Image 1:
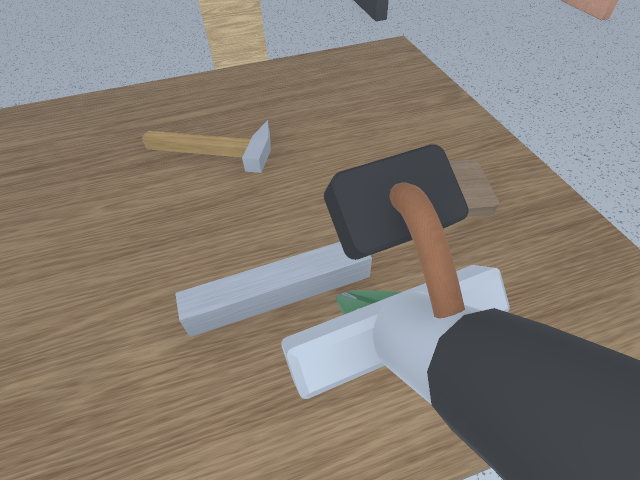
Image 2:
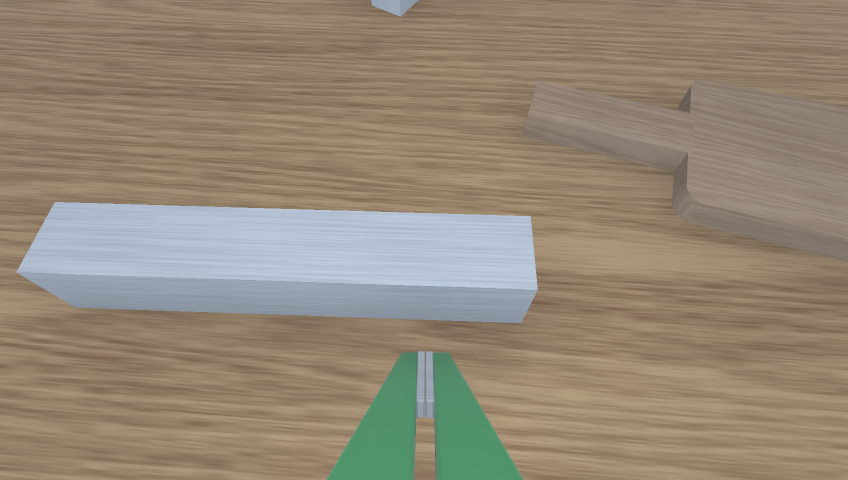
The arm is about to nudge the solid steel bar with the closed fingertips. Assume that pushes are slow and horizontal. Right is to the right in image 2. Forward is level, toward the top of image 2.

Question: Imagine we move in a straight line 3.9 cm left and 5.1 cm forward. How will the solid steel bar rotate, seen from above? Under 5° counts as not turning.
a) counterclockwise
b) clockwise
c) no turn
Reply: a
